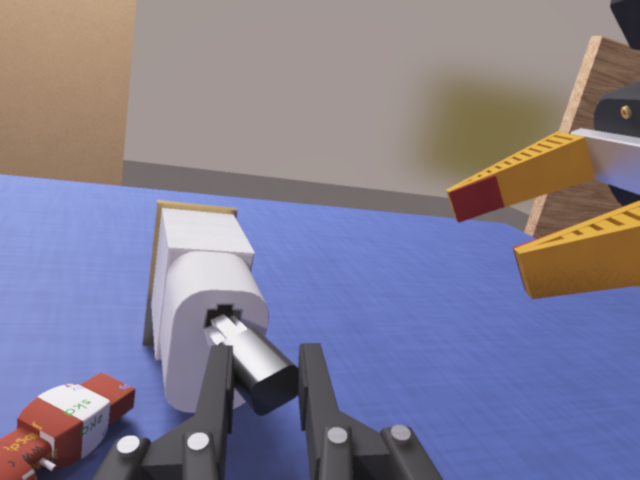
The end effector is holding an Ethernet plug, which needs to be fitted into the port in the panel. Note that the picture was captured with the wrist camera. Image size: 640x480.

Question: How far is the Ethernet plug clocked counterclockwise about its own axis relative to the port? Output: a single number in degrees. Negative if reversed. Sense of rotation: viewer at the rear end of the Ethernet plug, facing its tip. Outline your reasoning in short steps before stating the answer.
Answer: Across its tip, its midline runs from (205, 336) to (235, 322)
Matched to the port, that would run from (205, 331) to (235, 327)
So it's rolled about 20° counterclockwise
Answer: +20
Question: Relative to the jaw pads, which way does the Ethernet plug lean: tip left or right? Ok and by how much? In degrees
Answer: left, 27°
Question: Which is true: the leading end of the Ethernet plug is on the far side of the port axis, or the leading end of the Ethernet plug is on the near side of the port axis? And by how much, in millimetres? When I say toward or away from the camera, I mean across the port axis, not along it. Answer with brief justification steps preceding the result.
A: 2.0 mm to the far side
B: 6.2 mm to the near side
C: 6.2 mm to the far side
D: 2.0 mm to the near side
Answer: Tip at (220, 329), port at (223, 318)
Gap along the axis ≈ 3.2 mm
Pushed straight in, it lands at (219, 325)
Its miss has a component of 4.8 px to the far side
Scale that way ≈ 2.39 px/mm
Offset = 4.8 / 2.39 = 2.0 mm
Answer: A
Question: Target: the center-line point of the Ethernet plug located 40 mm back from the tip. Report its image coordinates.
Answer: (275, 388)
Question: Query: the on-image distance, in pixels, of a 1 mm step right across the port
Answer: 2.9
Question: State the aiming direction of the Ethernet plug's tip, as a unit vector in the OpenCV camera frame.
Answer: [-0.55, -0.29, 0.78]
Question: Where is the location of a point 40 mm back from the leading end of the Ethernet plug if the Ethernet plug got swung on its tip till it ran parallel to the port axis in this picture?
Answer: (242, 401)
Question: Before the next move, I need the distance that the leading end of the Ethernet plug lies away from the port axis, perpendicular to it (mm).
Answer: 2.8 mm
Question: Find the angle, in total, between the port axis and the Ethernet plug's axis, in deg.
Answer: 15°
